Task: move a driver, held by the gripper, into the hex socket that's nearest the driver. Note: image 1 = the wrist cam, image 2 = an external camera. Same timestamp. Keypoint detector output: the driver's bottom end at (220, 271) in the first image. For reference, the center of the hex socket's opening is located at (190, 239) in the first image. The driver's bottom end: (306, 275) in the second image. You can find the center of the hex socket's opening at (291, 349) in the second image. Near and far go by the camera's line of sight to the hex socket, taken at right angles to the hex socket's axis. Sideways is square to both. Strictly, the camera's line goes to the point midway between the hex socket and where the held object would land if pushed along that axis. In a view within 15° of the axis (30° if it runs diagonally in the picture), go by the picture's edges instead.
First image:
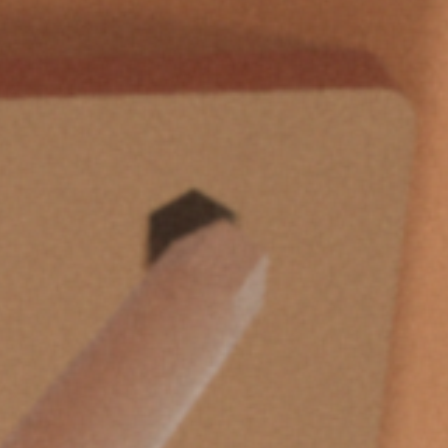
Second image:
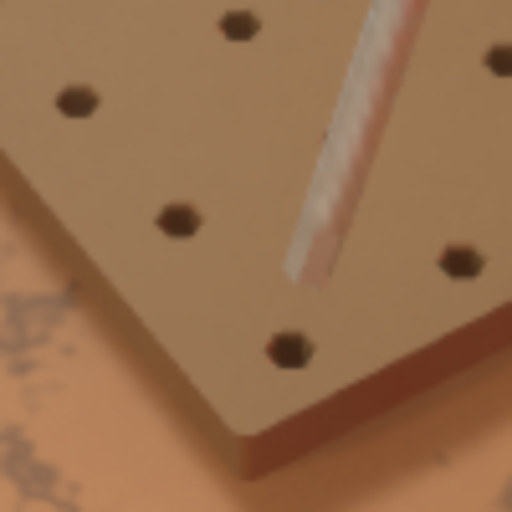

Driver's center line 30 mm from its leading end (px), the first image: (82, 446)
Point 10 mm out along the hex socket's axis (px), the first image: (202, 285)
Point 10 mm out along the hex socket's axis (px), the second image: (289, 305)
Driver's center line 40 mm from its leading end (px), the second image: (388, 37)
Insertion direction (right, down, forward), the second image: [0.05, 0.58, 0.82]
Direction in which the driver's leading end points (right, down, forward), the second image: [-0.24, 0.69, 0.68]
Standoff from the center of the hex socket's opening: 20.8 mm
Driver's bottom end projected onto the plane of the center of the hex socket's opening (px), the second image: (308, 369)
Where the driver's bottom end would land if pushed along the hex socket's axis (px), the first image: (194, 175)
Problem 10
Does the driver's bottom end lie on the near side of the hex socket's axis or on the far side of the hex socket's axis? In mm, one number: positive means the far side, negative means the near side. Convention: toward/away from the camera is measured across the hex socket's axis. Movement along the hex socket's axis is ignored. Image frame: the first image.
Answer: -4.5
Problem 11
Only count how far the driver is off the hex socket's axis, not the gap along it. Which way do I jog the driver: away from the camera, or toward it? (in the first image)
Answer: away
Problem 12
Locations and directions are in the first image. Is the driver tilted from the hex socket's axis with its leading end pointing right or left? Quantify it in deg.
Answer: Right, 18°
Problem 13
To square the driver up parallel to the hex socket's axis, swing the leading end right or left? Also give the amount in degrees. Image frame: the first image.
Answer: Left, 18°
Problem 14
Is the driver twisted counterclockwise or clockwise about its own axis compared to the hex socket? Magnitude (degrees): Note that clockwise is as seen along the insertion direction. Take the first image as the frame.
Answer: Clockwise, 1°
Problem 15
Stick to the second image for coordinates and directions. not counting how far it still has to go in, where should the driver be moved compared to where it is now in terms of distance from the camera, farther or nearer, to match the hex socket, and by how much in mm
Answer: farther, 4.0 mm
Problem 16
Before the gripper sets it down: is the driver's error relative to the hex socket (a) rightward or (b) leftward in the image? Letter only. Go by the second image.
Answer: a
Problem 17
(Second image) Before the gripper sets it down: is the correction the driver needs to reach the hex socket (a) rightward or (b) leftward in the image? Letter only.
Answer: b
